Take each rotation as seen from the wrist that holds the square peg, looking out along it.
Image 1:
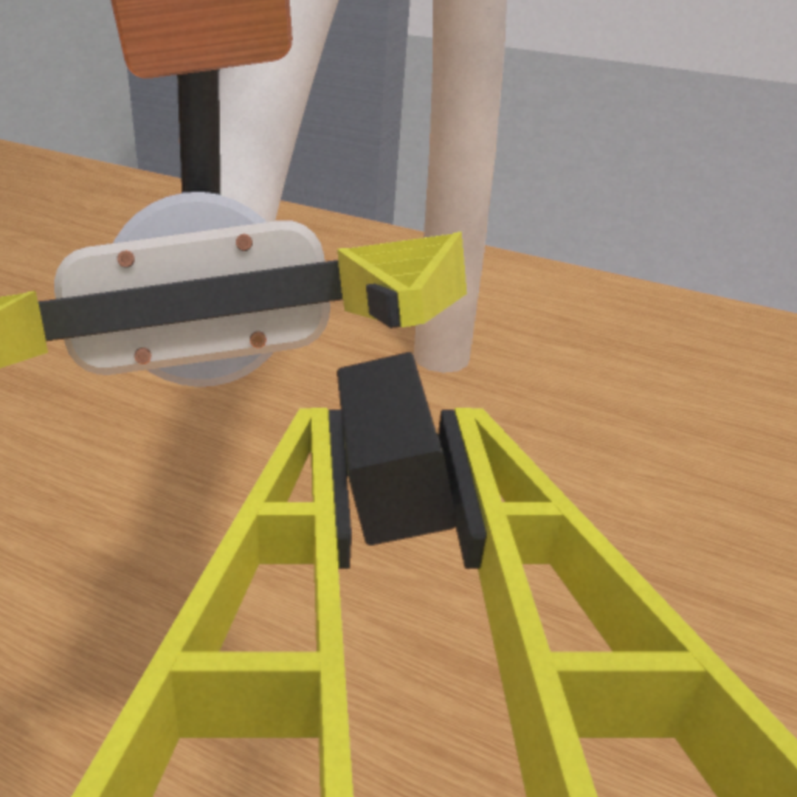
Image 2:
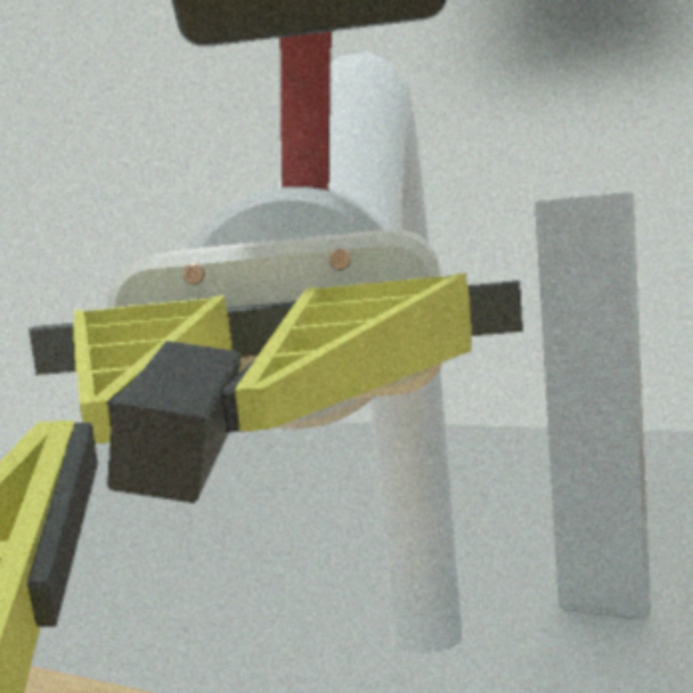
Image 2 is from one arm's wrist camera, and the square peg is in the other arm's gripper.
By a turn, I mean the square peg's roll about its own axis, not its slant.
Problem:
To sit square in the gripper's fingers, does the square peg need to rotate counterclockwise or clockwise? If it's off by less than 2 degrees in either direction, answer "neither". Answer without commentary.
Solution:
Clockwise
